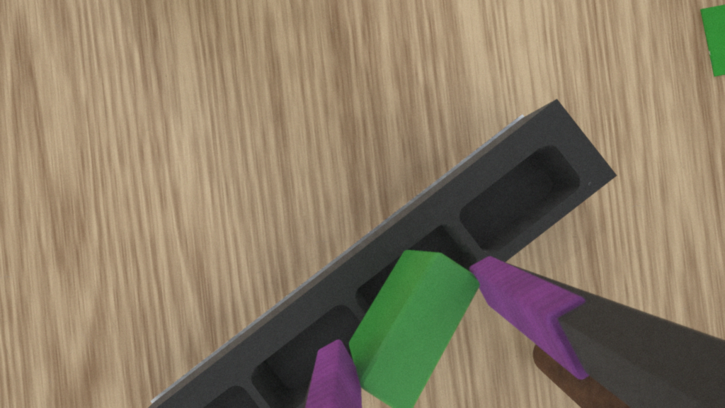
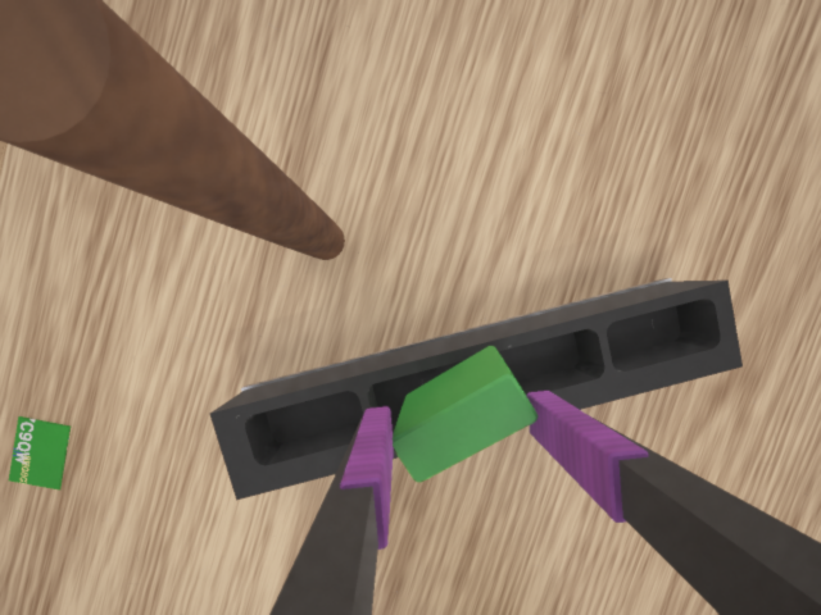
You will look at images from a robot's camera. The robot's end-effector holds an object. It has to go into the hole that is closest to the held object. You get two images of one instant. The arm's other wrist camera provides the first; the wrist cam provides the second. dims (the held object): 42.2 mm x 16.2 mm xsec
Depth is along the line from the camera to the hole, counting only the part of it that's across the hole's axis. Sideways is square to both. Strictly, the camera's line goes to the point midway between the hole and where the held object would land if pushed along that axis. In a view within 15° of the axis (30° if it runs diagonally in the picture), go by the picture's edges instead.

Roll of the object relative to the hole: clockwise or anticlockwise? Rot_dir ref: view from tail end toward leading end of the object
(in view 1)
anticlockwise

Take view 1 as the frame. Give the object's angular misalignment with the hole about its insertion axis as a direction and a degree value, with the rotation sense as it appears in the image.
anticlockwise 19 deg

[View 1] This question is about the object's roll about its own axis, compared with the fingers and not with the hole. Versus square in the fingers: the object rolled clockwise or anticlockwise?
anticlockwise

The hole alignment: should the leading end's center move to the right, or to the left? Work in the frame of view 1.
right

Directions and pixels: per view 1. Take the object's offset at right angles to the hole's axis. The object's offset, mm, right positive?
-12.2 mm

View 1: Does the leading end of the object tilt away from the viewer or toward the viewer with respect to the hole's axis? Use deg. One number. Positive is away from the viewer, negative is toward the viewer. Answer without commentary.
2

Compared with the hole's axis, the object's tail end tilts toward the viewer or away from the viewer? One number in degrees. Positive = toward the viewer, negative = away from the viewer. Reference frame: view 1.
2

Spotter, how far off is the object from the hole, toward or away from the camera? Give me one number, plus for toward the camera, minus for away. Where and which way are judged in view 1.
-4.7 mm

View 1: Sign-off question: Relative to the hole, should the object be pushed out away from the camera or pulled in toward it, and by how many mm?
In toward the camera, 4.7 mm

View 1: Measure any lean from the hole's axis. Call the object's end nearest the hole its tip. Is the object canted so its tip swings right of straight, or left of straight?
Left

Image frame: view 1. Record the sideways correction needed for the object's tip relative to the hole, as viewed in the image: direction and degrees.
Right, 9°
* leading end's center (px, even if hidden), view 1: [394, 306]
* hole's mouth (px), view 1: [416, 279]
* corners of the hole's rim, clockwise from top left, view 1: [350, 294], [447, 219], [481, 264], [384, 339]
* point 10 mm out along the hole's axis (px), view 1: [420, 285]
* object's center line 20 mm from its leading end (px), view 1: [408, 318]
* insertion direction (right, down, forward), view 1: [0.00, 0.01, 1.00]
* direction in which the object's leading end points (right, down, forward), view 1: [-0.13, 0.12, 0.98]
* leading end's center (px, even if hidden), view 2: [457, 386]
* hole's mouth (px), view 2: [427, 396]
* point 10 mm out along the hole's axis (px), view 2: [430, 406]
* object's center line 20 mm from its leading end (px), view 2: [459, 408]
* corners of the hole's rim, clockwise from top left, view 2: [364, 386], [477, 356], [489, 407], [378, 436]
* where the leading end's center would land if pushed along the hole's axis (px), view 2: [456, 384]
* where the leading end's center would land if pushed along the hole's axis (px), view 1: [393, 303]

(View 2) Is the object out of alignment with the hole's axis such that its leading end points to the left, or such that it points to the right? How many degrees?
right, 10°

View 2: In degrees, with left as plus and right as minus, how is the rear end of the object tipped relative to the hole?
+10°

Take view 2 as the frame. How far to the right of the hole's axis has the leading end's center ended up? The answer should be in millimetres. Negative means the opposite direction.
13.0

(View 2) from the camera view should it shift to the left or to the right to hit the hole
to the left
